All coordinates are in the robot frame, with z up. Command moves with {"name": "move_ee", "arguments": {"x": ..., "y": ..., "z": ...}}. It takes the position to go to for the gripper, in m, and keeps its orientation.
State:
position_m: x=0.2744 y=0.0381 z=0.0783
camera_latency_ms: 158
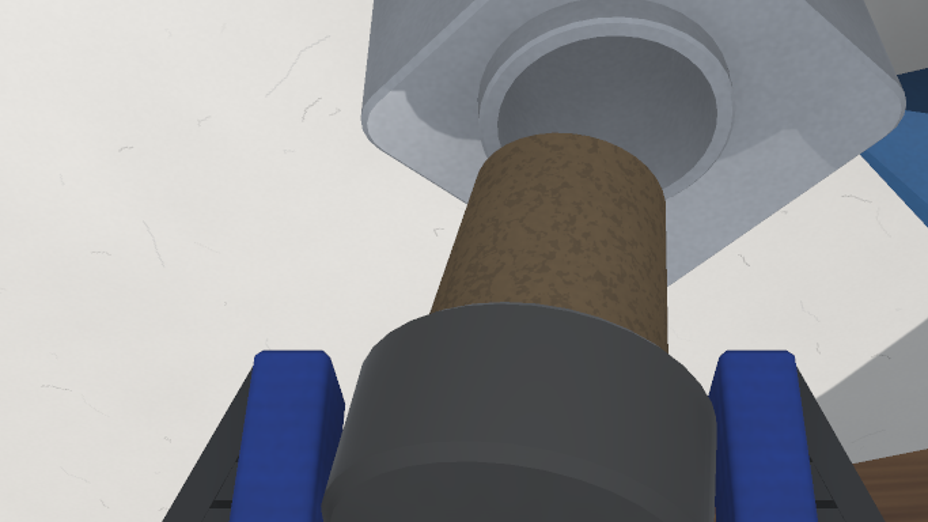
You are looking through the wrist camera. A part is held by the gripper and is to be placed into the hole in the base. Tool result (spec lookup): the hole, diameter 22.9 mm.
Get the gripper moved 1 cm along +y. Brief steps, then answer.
Now at x=0.2744 y=0.0381 z=0.0783
Move by x=0.0000 y=0.0100 z=0.0000
x: 0.2744 + 0.0000 = 0.2744
y: 0.0381 + 0.0100 = 0.0481
z: 0.0783 + 0.0000 = 0.0783
Answer: {"name": "move_ee", "arguments": {"x": 0.2744, "y": 0.0481, "z": 0.0783}}

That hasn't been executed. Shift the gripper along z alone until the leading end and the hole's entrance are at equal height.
{"name": "move_ee", "arguments": {"x": 0.2744, "y": 0.0381, "z": 0.0704}}
